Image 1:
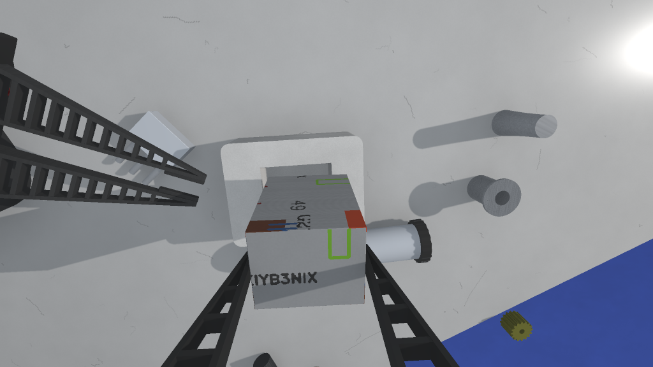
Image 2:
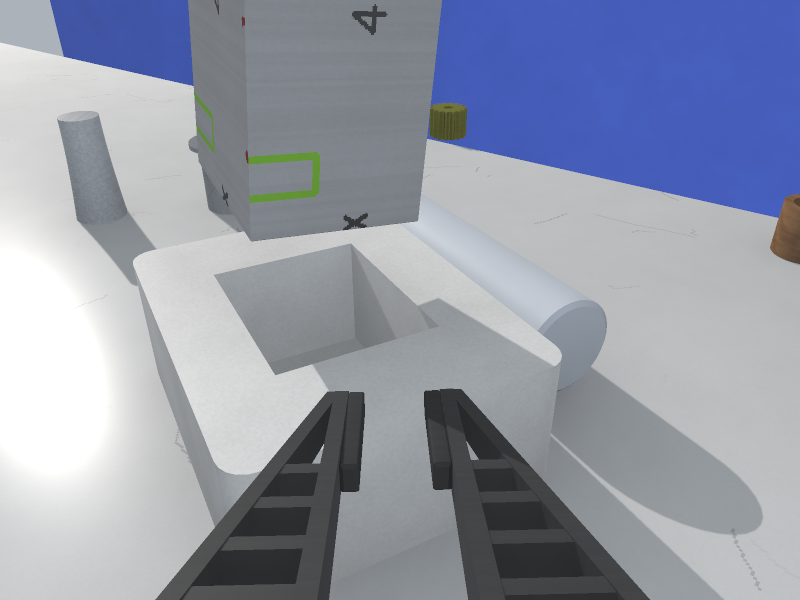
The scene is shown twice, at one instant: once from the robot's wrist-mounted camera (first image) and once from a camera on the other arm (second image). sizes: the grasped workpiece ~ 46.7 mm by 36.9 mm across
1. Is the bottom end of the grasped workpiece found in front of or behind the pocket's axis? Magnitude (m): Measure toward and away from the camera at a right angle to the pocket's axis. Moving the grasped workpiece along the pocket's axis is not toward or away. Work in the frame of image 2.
Behind, 0.0067 m
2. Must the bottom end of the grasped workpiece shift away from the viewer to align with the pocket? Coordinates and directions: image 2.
No
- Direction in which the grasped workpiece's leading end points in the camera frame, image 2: [-0.09, 0.86, 0.50]
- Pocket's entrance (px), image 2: [319, 298]
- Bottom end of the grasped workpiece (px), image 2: [301, 190]
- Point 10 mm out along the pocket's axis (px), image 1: [297, 196]
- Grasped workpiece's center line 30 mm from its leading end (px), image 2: [303, 55]
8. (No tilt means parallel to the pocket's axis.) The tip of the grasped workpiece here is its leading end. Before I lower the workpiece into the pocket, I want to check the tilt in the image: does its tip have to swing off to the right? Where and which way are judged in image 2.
Yes
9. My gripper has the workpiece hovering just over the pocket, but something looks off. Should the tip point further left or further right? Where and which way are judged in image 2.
Further right.
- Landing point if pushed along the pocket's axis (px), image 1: [308, 192]
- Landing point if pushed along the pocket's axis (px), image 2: [309, 286]
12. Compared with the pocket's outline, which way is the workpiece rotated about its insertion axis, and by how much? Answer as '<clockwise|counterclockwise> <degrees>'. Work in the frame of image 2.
clockwise 2
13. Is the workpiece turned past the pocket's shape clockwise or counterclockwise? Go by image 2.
clockwise
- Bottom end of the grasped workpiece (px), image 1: [309, 203]
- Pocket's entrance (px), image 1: [298, 192]
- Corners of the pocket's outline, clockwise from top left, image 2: [213, 274], [350, 243], [439, 326], [275, 375]
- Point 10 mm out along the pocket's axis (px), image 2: [316, 262]
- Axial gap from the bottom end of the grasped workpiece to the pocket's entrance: 0.0255 m
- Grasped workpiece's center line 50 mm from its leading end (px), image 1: [308, 247]
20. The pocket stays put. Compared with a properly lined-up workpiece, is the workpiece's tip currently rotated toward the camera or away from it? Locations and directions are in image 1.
The tip is rotated 5° toward the camera.
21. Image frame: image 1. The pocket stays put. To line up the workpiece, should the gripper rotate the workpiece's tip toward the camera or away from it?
Rotate the tip 5° away from the camera.
